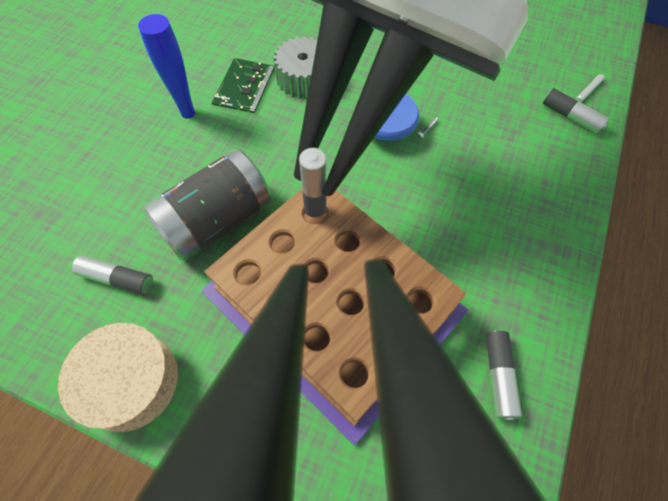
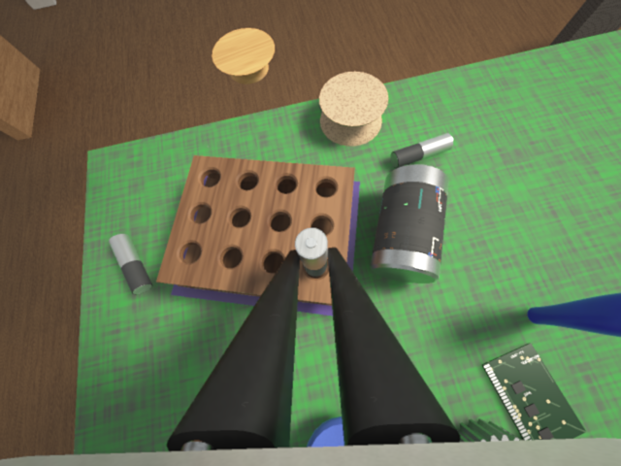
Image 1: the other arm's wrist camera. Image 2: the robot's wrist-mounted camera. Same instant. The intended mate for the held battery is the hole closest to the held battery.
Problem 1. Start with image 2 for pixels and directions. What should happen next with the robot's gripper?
It's lined up and straight, so guide it straight in.
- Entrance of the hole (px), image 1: x=315, y=212
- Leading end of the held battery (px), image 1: x=315, y=208
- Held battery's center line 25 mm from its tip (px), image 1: x=314, y=185
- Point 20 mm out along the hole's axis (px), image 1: x=314, y=195
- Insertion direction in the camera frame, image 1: [-0.01, 0.45, 0.90]
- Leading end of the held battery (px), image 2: x=315, y=265
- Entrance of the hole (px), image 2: x=316, y=266
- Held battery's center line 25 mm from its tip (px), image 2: x=313, y=256
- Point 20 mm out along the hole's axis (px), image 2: x=314, y=260
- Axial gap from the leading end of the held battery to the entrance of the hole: 5.2 mm
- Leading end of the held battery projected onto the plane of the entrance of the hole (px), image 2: x=316, y=266
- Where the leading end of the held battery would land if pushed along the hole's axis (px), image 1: x=315, y=212
